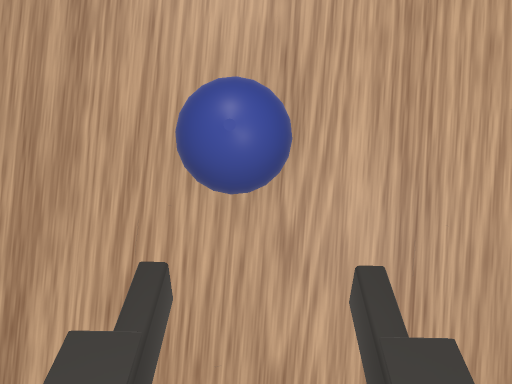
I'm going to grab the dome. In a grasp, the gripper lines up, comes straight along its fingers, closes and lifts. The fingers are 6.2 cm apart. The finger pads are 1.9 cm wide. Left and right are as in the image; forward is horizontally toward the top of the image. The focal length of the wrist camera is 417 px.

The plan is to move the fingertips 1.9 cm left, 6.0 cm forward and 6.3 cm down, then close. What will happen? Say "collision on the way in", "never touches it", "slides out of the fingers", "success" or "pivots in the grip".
slides out of the fingers
